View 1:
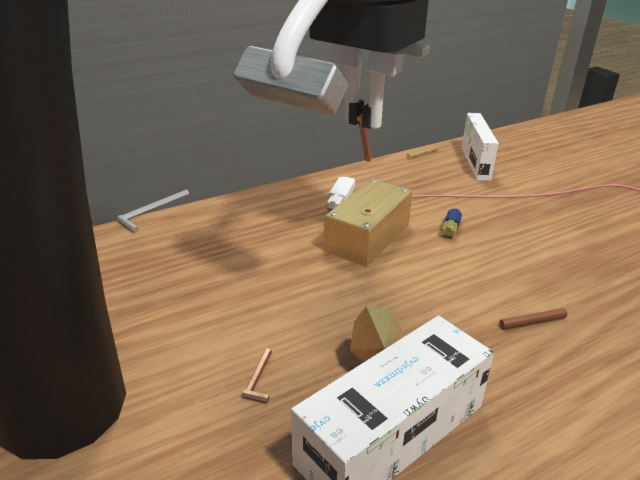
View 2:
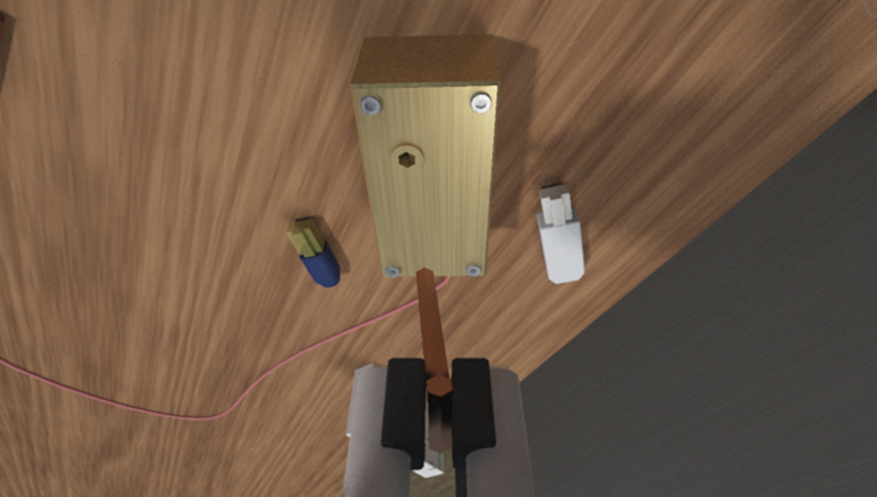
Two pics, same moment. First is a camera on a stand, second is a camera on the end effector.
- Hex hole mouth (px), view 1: (367, 210)
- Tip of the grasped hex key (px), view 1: (368, 160)
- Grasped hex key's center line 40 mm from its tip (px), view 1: (361, 117)
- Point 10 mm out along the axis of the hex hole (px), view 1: (368, 200)
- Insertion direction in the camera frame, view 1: [-0.01, 0.83, 0.55]
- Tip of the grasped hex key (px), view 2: (424, 274)
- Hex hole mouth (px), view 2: (406, 160)
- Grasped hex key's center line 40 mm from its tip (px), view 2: (439, 393)
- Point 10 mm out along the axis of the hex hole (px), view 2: (405, 178)
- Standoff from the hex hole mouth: 42.4 mm
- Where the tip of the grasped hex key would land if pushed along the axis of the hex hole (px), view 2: (427, 179)
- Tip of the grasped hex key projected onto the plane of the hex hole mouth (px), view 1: (365, 205)
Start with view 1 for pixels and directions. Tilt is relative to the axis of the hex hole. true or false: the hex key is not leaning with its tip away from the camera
false
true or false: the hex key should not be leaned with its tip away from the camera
true
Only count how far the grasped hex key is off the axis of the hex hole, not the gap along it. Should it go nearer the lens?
Yes
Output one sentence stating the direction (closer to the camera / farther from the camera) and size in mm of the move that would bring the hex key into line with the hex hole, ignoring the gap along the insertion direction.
Move it 9.7 mm closer to the camera.
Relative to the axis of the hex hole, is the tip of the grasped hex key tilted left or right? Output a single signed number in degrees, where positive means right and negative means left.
11.1
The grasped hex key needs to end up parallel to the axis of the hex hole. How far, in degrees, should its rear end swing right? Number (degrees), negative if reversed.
11.1
